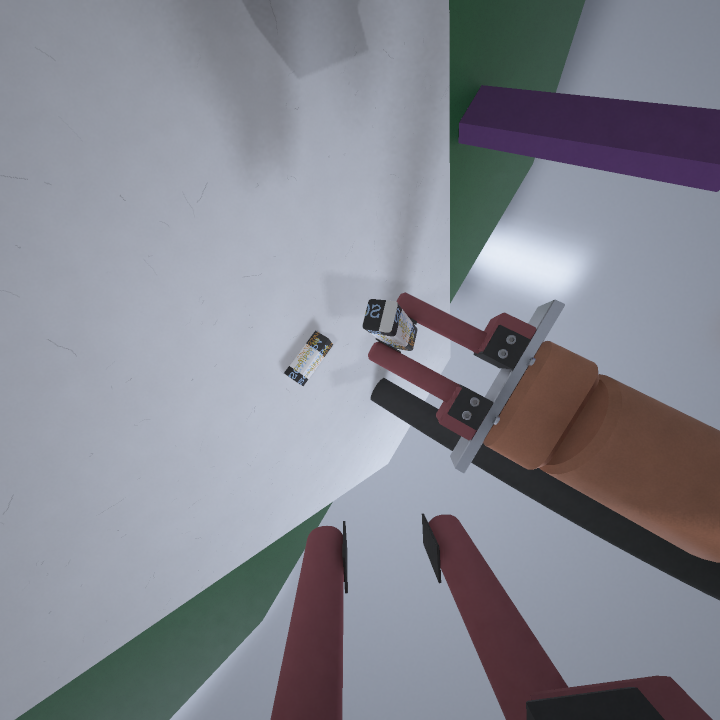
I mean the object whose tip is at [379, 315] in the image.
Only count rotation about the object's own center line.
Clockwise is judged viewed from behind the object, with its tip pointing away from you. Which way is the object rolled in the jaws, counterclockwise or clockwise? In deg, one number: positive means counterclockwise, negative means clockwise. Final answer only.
-17.0
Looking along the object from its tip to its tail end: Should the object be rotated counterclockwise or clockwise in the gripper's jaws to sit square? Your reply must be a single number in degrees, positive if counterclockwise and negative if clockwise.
-17.0
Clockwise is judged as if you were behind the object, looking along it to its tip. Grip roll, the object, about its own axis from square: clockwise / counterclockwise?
Clockwise
